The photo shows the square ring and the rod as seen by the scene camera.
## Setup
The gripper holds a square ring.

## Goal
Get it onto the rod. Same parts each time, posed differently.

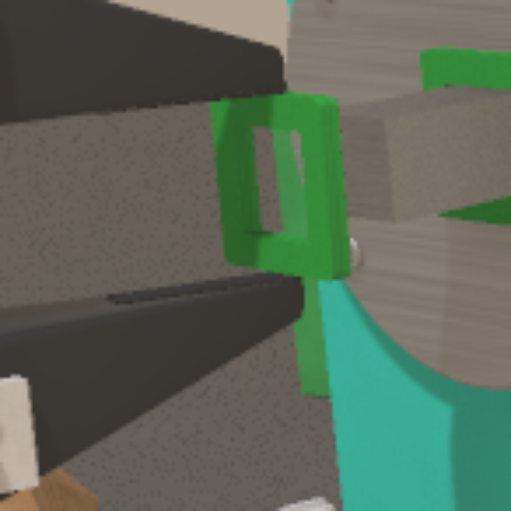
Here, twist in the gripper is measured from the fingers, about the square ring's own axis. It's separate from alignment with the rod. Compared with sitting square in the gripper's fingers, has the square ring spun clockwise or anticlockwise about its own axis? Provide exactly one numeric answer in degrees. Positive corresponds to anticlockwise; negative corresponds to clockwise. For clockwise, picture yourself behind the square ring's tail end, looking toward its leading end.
0.0
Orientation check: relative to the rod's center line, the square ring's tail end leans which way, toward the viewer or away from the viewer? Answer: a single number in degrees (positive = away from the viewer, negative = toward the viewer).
1.4
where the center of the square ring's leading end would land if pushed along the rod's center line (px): [348, 167]

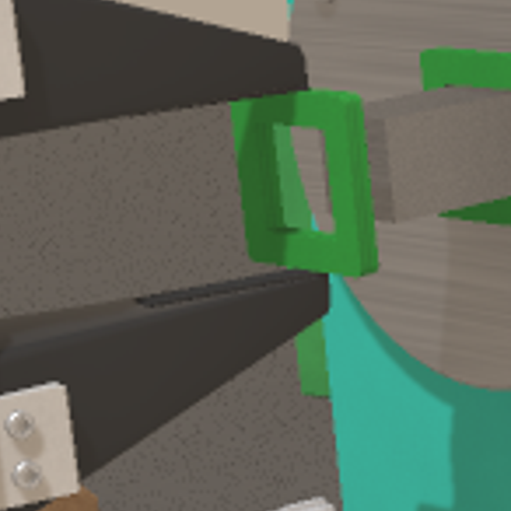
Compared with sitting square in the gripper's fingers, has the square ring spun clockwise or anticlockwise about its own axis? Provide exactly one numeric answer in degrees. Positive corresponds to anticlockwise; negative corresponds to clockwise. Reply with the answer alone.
0.0
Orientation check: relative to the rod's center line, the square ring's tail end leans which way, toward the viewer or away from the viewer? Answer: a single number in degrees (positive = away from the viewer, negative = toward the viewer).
0.0
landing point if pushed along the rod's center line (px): [356, 167]

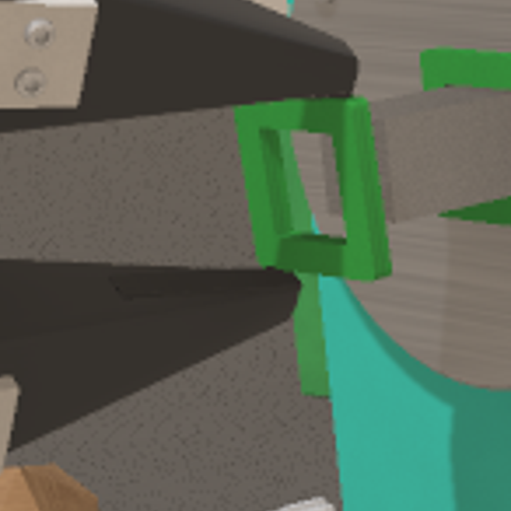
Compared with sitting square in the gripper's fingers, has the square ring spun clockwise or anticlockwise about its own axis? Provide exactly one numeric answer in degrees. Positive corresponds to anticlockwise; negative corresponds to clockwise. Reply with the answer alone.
28.5
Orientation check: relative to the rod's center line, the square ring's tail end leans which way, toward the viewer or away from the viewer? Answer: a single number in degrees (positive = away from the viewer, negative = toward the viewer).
-0.6
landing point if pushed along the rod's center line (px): [373, 169]

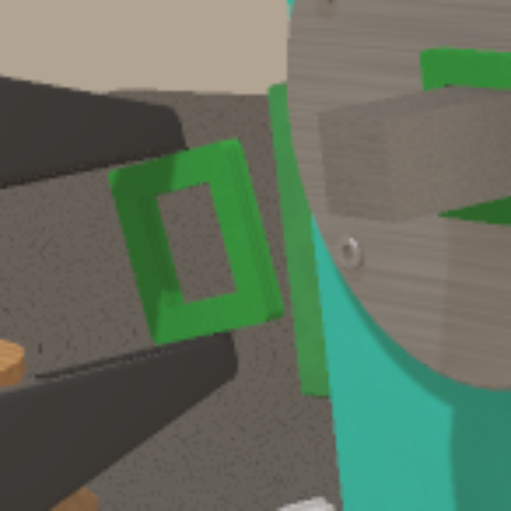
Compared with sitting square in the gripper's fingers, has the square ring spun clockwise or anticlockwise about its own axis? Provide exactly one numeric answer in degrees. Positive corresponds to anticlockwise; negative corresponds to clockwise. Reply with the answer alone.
2.3
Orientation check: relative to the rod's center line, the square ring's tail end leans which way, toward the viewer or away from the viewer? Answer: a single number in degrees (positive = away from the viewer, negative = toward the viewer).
-5.3
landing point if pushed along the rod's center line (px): [322, 214]

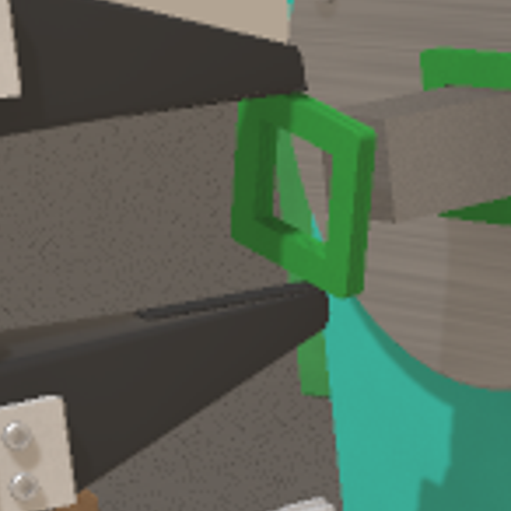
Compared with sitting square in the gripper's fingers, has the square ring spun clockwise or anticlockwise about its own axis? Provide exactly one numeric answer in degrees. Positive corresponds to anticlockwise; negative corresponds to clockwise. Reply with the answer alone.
-16.0
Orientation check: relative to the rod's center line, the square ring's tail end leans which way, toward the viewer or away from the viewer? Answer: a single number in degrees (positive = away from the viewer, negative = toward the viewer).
-1.1
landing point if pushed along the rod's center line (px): [343, 176]

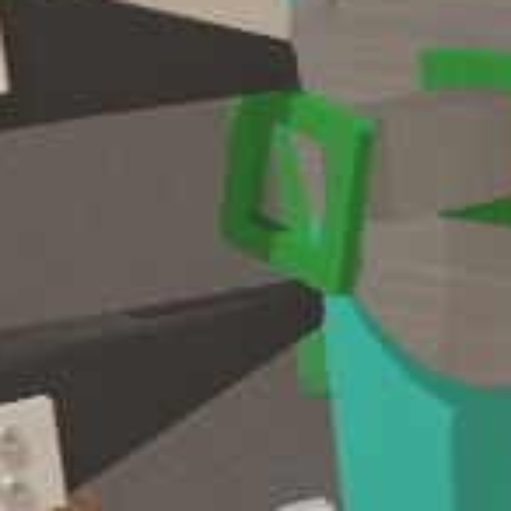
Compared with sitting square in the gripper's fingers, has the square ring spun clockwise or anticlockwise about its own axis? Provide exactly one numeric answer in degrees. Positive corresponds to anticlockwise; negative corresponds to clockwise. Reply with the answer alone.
-15.4
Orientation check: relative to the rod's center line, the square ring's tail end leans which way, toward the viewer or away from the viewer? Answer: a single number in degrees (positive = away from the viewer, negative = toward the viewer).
-3.2
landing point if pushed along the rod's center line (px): [363, 168]

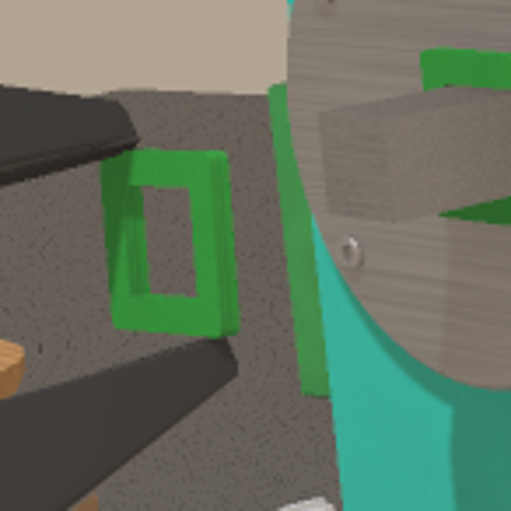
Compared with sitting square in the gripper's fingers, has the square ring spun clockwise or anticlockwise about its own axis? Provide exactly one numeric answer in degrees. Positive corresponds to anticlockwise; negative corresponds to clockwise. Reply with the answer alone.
-25.4
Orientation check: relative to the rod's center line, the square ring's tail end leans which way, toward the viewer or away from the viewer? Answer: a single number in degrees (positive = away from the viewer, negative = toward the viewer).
-1.4
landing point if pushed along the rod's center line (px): [316, 209]

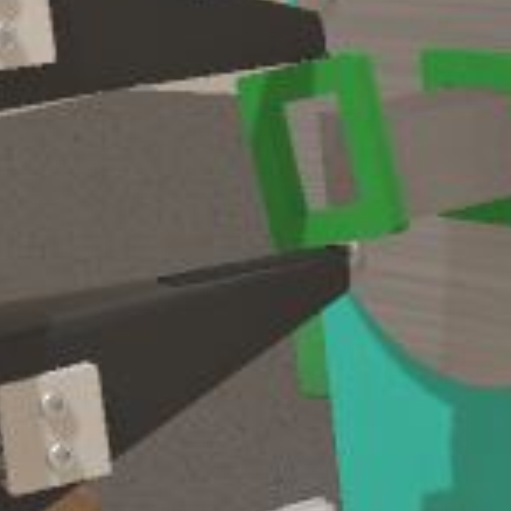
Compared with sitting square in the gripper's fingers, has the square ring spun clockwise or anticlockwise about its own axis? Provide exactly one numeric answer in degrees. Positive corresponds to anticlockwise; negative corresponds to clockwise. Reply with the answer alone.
11.1
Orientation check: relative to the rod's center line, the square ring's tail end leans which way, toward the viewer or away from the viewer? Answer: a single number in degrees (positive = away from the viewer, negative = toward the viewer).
-3.1
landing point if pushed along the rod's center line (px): [368, 143]
